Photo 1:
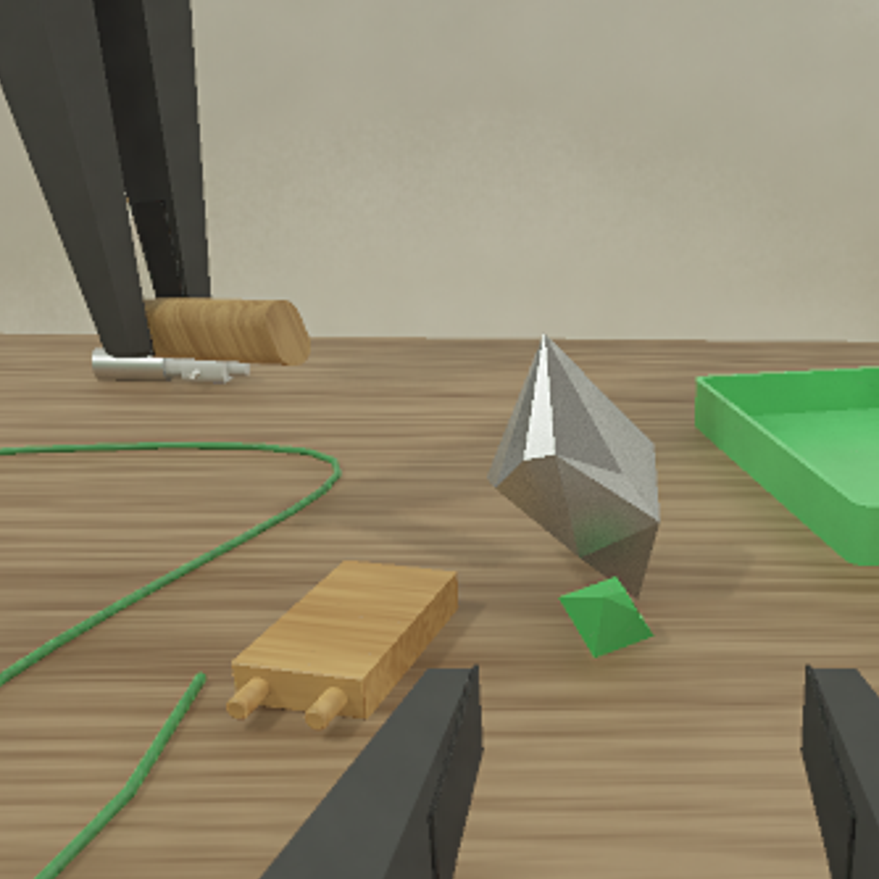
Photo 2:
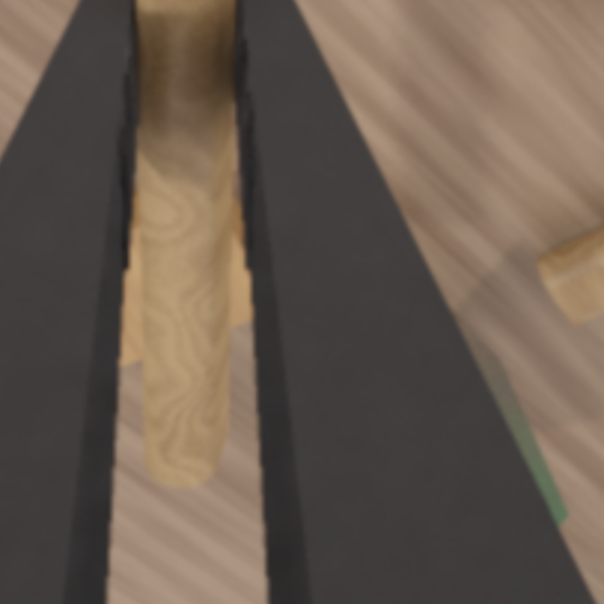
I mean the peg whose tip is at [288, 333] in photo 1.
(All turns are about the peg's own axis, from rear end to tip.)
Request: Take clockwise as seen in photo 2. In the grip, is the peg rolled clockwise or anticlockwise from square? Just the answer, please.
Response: Clockwise
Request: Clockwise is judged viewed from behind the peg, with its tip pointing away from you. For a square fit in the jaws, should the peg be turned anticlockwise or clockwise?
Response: Anticlockwise
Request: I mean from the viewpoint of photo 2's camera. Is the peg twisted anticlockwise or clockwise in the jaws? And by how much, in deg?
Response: Clockwise, 15°
